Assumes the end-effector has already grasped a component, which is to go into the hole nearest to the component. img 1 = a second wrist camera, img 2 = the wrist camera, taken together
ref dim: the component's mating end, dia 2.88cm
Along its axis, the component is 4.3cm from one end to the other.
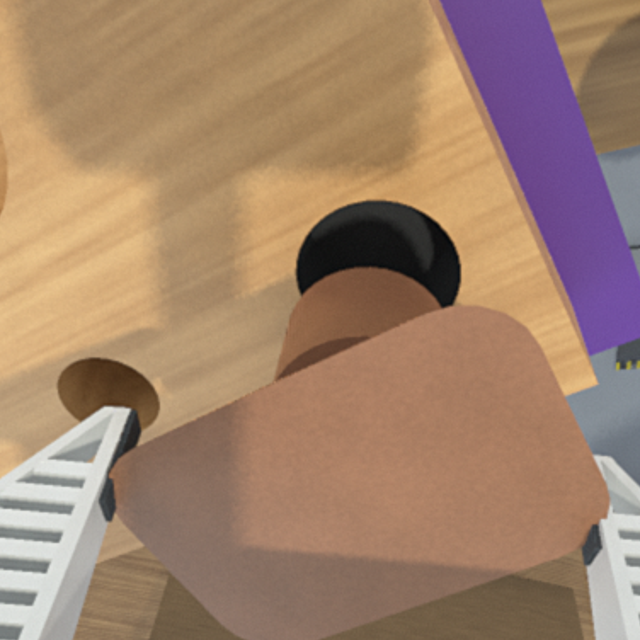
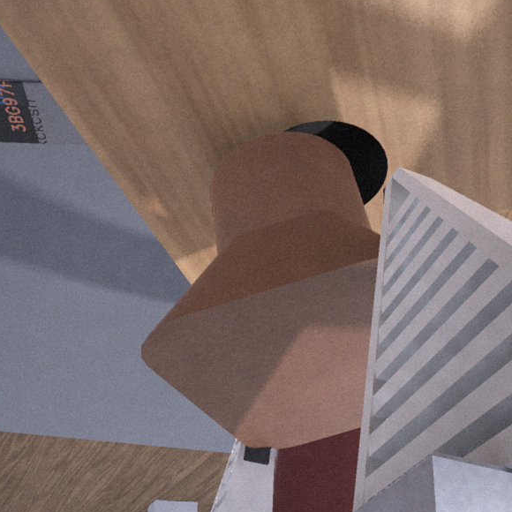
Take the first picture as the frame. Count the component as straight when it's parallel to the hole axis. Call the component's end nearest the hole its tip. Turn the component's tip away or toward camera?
toward
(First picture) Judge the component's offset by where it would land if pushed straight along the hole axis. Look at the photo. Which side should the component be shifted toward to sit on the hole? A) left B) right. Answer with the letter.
B
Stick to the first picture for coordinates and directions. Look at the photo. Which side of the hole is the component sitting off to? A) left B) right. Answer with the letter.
A
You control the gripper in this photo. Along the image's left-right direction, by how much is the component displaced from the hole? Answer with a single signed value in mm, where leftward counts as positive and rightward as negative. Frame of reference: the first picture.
+1.0 mm
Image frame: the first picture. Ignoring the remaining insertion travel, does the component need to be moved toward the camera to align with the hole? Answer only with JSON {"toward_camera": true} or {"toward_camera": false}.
{"toward_camera": true}
